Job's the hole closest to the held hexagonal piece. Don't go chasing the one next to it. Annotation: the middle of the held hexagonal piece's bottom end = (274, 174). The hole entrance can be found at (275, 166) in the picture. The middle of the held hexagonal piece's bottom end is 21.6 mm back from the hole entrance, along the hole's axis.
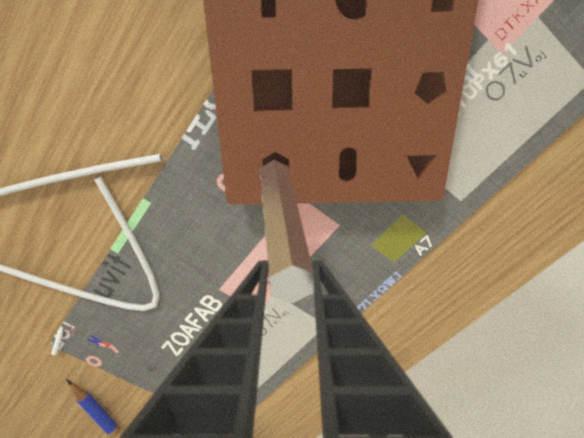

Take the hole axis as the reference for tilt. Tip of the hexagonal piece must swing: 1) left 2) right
2
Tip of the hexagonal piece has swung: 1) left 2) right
1
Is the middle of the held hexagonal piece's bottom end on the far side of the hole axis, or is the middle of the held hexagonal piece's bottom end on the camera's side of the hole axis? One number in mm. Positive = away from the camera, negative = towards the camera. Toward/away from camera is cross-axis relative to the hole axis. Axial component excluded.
-2.7
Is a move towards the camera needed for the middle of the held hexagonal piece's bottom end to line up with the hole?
No
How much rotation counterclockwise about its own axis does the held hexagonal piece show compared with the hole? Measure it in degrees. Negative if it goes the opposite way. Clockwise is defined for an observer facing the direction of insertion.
-1
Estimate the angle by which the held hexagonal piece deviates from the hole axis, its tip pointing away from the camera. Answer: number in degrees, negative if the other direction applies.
-4
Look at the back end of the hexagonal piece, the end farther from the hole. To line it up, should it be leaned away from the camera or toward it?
Toward it
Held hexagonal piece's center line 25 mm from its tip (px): (277, 195)
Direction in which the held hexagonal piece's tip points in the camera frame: [-0.11, -0.53, 0.84]
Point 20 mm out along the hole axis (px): (274, 178)
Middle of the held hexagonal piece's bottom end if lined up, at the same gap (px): (274, 179)
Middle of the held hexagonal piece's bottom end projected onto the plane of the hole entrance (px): (276, 162)
